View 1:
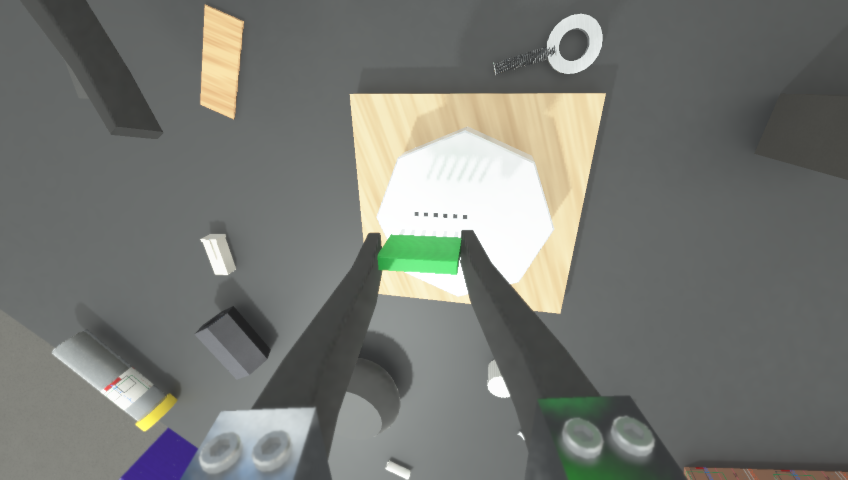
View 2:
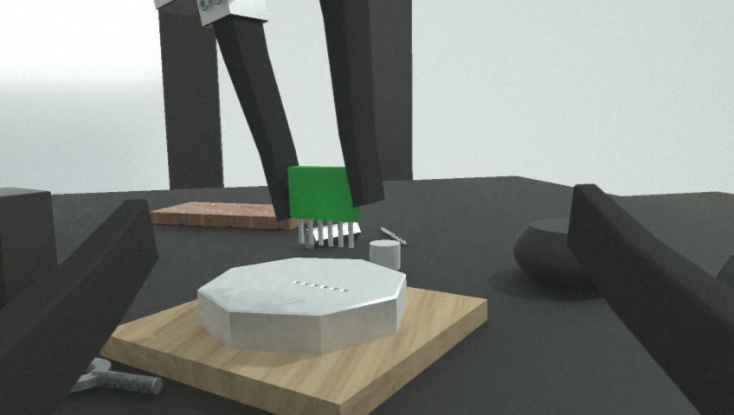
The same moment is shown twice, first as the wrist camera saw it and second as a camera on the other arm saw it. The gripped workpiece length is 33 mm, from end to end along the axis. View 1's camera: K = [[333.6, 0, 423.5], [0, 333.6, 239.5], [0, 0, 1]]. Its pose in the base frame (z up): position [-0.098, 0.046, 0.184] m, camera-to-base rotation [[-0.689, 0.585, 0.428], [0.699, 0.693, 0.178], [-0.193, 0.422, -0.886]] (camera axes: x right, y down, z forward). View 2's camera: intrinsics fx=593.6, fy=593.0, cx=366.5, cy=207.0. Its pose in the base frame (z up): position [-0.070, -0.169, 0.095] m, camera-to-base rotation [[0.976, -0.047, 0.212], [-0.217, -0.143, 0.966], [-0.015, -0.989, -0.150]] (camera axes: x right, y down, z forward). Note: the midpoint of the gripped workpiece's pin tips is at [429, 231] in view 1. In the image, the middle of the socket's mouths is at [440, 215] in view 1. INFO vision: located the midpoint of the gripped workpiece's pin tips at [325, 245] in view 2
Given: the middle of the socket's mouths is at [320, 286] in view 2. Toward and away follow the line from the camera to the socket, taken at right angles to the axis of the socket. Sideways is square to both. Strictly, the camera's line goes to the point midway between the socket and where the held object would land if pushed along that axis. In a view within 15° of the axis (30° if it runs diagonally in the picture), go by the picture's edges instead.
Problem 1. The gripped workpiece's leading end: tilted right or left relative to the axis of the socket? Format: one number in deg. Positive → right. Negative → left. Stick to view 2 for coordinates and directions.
1
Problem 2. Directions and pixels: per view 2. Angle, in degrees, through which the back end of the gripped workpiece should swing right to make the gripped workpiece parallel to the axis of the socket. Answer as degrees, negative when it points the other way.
1
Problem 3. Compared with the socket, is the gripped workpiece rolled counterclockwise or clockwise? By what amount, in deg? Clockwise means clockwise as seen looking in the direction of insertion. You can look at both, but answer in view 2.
Counterclockwise, 1 degree
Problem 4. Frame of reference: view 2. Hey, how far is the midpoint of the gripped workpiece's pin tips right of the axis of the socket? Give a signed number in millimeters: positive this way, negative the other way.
2.9
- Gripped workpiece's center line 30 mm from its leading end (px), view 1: [417, 262]
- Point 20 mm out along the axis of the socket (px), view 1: [433, 231]
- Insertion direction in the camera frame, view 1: [0.19, -0.42, 0.89]
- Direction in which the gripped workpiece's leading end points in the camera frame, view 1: [0.17, -0.42, 0.89]
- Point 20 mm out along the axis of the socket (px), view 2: [318, 239]
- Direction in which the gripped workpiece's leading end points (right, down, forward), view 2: [0.03, 0.99, 0.14]
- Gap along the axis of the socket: 17.5 mm
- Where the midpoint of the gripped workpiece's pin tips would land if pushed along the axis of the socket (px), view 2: [327, 285]
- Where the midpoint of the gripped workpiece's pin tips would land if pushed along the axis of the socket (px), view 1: [435, 218]
